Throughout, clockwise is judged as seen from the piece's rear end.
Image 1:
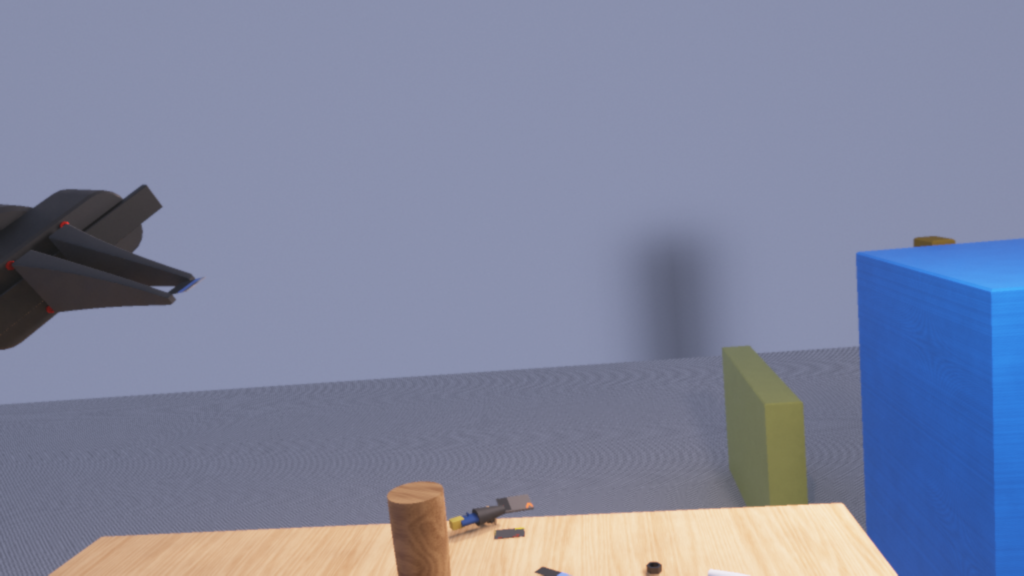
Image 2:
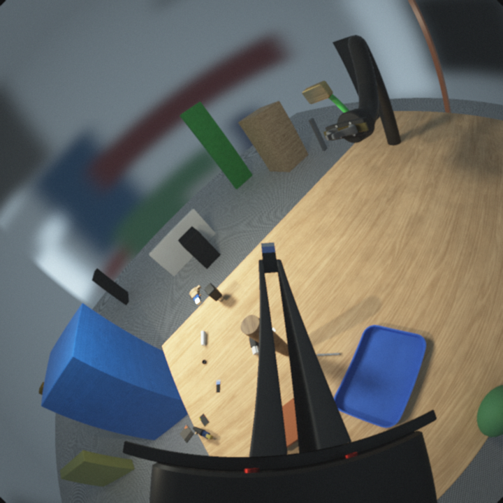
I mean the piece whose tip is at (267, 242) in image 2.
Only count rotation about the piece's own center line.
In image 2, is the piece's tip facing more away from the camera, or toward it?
away
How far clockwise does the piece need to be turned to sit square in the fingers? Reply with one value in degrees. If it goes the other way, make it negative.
4.9
